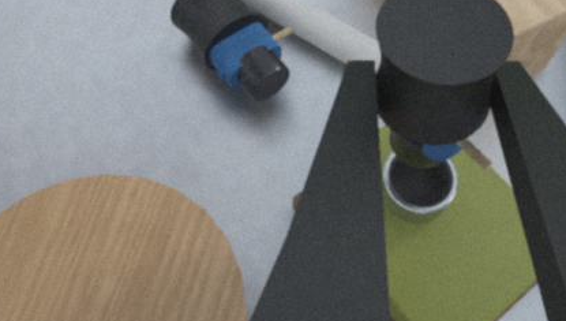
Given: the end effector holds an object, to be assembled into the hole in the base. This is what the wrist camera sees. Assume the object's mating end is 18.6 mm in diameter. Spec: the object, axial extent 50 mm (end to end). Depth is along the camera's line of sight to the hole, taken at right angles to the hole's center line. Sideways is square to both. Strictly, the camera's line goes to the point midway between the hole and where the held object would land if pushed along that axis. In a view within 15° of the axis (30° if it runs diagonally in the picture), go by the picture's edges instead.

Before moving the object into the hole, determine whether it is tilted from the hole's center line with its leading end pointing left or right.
Right
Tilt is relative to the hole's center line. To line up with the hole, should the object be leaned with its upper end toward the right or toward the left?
Its upper end should be leaned toward the right.
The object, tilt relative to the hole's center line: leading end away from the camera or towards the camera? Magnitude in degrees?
2° towards
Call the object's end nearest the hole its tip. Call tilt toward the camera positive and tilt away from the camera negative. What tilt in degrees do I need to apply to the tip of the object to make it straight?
-2°
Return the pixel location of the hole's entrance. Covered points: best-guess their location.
(420,176)
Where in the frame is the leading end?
(421,141)
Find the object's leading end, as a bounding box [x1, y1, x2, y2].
[390, 115, 451, 168]
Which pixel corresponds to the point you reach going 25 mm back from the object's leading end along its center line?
(431,92)
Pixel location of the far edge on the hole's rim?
(432,151)
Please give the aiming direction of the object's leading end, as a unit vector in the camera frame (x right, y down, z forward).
[0.01, 0.58, 0.81]
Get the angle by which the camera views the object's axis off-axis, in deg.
30
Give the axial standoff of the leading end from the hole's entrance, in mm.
26
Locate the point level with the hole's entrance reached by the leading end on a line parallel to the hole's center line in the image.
(405,175)
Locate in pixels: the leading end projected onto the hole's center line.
(437,141)
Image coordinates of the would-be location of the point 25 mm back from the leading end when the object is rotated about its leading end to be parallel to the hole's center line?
(440,98)
